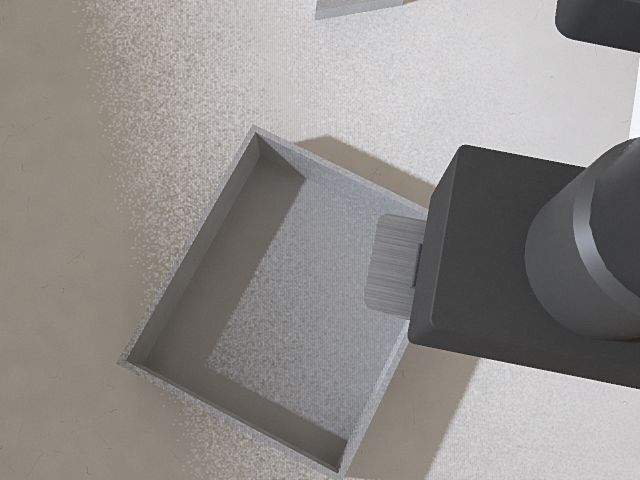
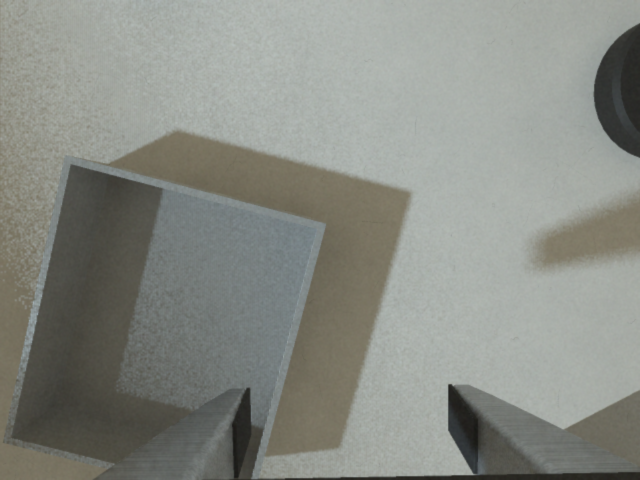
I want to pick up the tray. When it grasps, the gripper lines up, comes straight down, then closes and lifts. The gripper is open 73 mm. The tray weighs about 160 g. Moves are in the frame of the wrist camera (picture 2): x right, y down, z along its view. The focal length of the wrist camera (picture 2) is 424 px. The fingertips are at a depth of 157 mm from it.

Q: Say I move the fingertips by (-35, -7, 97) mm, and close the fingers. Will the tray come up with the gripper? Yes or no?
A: Yes

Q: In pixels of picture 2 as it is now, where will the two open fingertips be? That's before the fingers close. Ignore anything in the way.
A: (218, 334) and (340, 332)

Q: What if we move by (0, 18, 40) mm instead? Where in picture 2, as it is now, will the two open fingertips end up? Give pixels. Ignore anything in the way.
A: (265, 414) and (421, 411)

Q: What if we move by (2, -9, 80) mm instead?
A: (277, 336) and (408, 334)

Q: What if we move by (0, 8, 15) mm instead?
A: (257, 415) and (436, 412)

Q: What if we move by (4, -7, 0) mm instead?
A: (260, 392) and (457, 388)
